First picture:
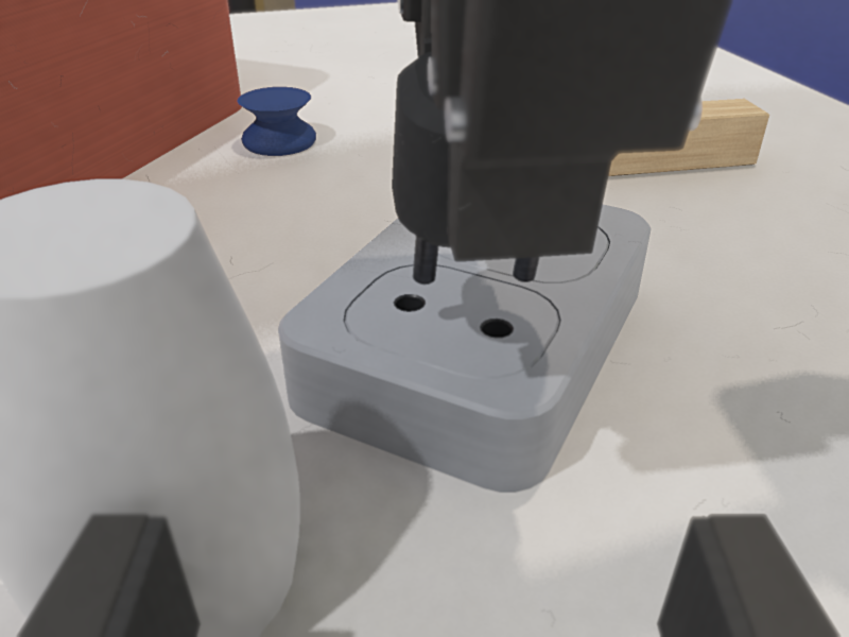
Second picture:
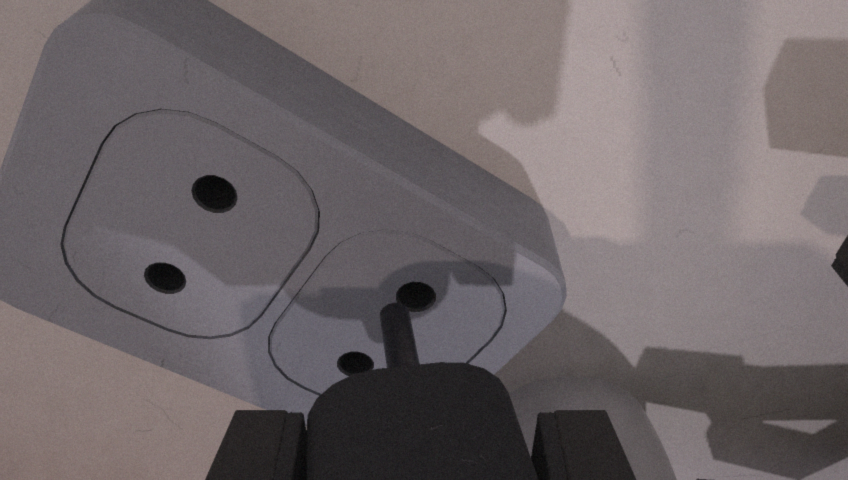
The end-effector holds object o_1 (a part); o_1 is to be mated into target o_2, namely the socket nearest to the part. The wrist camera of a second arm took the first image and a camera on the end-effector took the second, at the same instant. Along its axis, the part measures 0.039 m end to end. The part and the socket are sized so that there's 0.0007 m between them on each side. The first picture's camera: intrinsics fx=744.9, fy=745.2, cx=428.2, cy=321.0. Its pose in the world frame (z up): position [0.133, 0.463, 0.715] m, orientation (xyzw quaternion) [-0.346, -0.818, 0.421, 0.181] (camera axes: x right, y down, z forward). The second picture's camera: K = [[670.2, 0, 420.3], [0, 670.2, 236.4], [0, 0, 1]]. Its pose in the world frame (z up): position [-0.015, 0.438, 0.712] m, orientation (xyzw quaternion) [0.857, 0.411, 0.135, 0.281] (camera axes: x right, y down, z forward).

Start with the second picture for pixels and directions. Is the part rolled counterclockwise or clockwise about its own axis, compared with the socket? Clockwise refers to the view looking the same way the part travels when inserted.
counterclockwise
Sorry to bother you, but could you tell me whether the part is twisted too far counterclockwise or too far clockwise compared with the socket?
Counterclockwise
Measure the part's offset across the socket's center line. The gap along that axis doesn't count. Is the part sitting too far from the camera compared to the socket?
No
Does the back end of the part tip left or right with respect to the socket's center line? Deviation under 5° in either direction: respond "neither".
right
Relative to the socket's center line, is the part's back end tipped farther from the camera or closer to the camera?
closer
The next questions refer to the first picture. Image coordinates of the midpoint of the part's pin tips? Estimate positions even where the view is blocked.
(474, 277)
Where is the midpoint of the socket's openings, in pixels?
(452, 315)
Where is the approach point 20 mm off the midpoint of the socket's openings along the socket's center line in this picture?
(454, 224)
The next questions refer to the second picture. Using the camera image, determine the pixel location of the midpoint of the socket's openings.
(384, 332)
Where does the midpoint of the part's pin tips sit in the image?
(395, 360)
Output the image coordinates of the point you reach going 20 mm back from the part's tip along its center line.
(413, 467)
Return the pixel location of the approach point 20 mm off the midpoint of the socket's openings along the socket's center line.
(378, 430)
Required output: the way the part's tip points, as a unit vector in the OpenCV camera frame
[-0.14, -0.54, 0.83]
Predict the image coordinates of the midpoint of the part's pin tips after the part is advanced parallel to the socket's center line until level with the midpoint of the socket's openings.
(397, 316)
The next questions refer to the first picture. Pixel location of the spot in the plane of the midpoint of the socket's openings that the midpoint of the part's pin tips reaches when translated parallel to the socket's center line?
(472, 320)
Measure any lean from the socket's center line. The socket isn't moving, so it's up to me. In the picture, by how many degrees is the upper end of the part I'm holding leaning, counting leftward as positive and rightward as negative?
-4°
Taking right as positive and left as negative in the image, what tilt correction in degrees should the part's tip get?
4°
